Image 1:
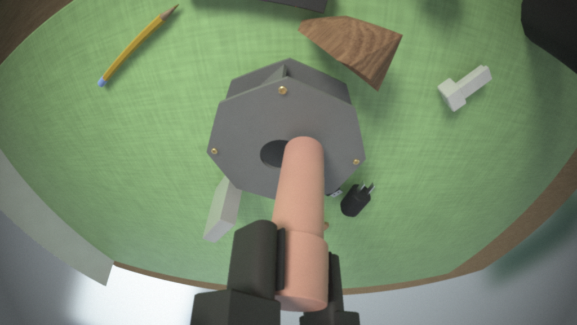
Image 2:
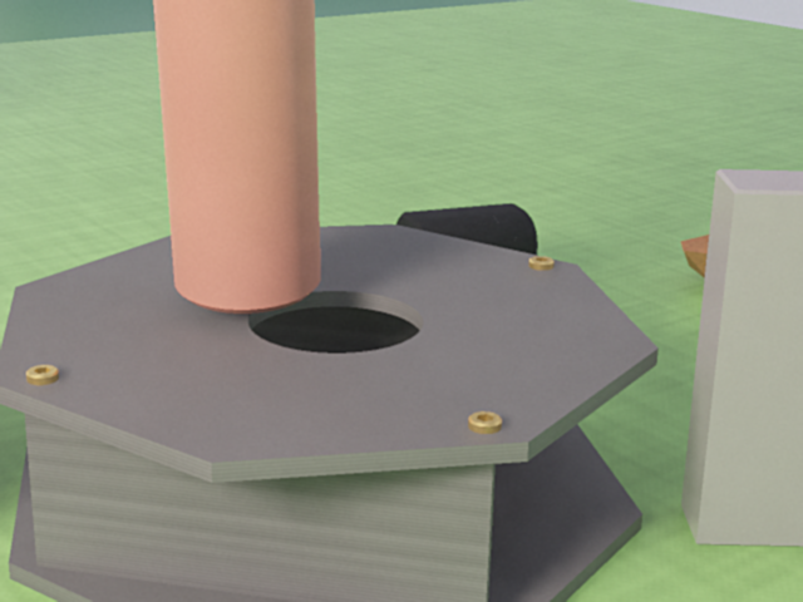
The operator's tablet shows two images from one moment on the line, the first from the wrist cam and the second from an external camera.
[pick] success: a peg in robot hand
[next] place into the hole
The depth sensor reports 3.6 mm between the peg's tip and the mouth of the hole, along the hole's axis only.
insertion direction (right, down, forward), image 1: [0.03, -0.72, 0.70]
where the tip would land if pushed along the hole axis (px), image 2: (248, 302)
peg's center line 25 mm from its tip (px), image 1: (302, 175)
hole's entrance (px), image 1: (281, 156)
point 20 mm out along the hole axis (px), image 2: (336, 219)
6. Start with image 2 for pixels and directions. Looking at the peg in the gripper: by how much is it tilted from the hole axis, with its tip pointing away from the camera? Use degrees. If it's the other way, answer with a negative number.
+5
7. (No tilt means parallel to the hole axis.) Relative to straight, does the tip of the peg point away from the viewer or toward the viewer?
away
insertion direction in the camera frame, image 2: [-0.02, 0.94, 0.34]
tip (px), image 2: (248, 285)
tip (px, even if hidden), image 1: (304, 151)
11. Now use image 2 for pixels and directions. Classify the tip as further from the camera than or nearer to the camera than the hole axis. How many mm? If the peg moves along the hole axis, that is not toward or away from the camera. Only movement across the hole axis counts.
further, 10 mm
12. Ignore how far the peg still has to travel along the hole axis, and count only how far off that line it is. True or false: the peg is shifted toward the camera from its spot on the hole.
False
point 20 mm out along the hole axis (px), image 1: (279, 176)
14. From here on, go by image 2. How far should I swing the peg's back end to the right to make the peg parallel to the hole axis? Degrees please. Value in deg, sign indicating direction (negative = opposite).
+1
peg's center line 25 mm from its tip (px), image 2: (242, 164)
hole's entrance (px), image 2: (336, 320)
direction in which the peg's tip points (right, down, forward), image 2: [0.00, 0.90, 0.43]
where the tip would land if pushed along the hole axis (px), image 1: (304, 147)
